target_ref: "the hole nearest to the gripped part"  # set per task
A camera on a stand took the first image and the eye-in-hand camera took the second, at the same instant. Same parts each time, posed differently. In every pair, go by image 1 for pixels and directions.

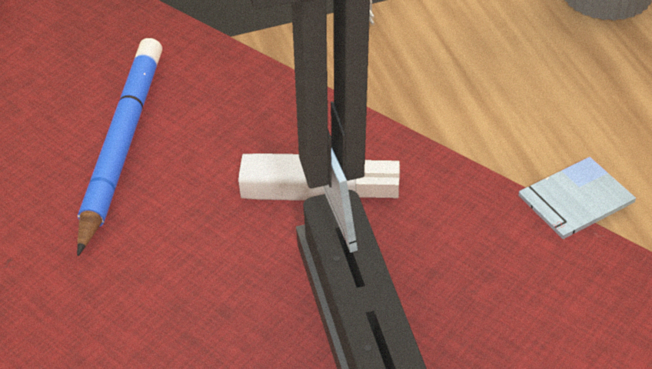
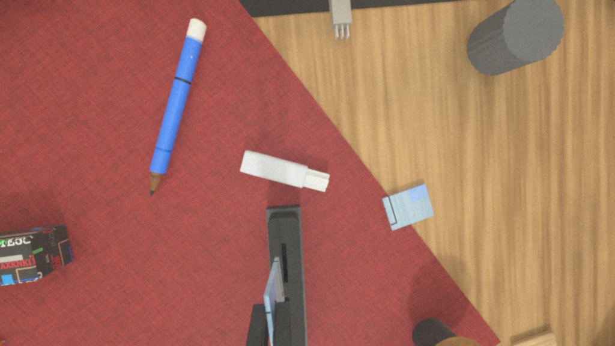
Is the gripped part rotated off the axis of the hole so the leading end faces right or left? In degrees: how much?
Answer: Right, 4 degrees

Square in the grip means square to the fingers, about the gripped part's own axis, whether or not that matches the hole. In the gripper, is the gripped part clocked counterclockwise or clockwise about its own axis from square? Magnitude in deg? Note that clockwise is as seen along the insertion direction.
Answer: Counterclockwise, 4 degrees

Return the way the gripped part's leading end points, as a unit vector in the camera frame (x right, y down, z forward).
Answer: [0.12, 0.62, 0.77]

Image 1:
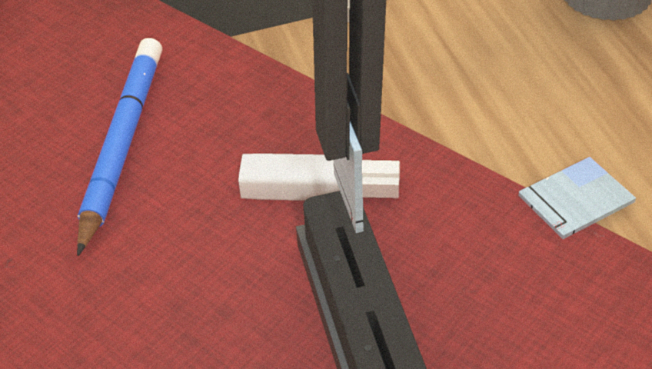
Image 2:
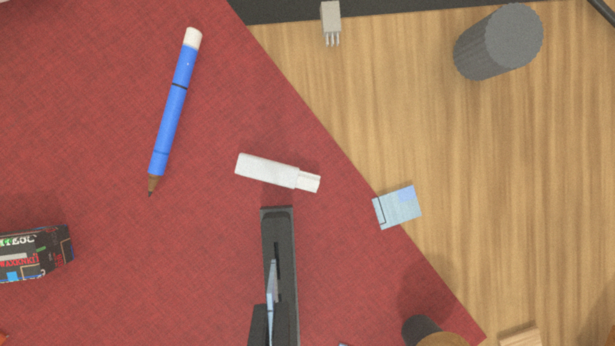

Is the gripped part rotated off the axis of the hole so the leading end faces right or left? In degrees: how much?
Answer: 0 degrees

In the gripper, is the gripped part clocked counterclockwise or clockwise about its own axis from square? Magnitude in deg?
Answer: 0 degrees

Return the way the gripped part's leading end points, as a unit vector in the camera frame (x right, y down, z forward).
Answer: [0.04, 0.69, 0.72]
